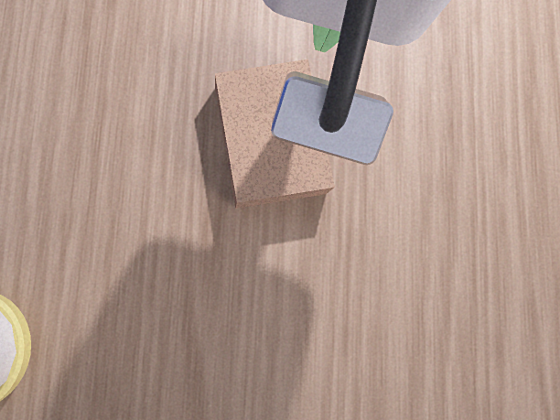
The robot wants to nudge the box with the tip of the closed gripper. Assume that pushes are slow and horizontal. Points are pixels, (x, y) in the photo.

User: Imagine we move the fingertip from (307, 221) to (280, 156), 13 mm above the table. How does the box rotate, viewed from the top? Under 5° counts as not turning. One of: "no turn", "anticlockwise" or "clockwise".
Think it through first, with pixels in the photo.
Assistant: In the photo, it goes mostly up.
The center of mass is at (271, 134).
The push's line passes through the center of mass.
Pushing up, through the center of mass, slides it with almost no turn.
Answer: no turn
